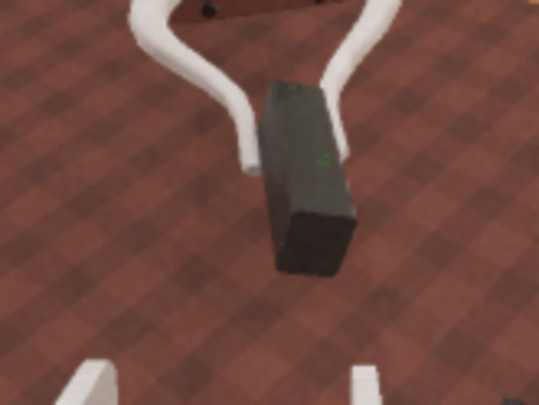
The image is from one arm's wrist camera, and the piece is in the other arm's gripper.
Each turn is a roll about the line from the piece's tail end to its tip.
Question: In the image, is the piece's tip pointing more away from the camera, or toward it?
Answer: toward

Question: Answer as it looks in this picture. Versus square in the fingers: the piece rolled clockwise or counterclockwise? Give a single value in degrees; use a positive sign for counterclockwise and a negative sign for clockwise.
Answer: -21

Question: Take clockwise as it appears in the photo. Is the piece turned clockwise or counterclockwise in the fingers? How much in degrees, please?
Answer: clockwise, 21°

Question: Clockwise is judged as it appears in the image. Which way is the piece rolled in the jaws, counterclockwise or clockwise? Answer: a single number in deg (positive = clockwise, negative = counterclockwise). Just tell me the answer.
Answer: 21

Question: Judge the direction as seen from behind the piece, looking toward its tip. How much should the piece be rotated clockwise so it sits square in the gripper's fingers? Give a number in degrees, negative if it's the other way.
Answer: 21
